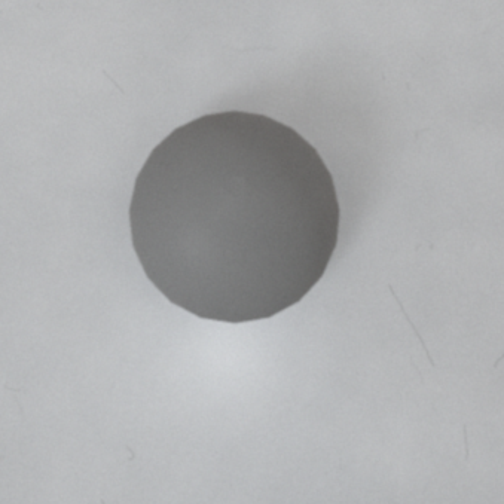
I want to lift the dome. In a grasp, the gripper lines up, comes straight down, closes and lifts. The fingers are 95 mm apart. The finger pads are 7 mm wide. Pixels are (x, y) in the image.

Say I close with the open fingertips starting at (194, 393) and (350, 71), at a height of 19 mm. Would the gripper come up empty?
Yes
